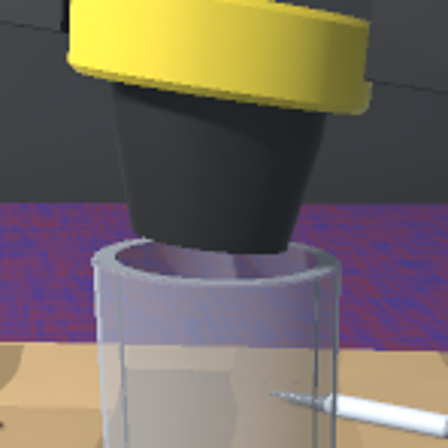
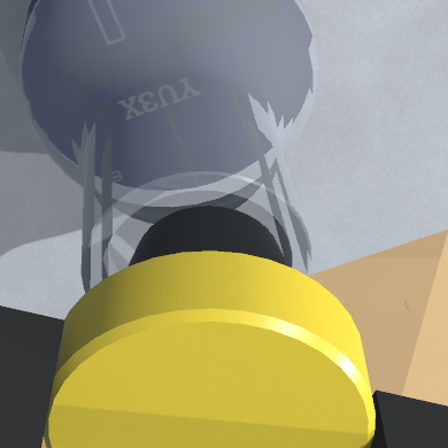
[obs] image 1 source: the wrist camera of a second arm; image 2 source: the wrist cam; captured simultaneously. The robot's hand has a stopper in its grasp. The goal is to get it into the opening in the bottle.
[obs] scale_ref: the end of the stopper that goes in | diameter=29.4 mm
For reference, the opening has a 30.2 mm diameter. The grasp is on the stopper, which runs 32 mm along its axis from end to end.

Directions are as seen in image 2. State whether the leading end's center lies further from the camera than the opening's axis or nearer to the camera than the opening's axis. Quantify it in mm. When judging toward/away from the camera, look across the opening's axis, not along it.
nearer, 3.5 mm
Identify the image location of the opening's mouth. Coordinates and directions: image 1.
[218, 257]
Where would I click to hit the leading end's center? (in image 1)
[210, 239]
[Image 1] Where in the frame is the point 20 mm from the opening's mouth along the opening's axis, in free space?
[216, 116]
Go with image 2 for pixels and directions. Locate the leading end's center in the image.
[208, 264]
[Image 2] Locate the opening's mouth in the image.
[197, 269]
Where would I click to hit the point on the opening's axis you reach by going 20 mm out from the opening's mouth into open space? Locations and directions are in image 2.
[210, 361]
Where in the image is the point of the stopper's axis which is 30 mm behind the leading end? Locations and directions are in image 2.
[208, 424]
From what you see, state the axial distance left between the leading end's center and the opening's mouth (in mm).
3.4 mm
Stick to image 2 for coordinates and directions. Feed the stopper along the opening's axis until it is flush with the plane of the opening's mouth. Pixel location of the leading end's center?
[205, 250]
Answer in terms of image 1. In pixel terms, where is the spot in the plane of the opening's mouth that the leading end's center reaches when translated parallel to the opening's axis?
[210, 262]
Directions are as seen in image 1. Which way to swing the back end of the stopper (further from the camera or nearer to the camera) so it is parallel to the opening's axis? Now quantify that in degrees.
nearer, 2 degrees
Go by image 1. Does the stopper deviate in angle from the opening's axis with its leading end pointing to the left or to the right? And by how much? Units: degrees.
left, 6 degrees
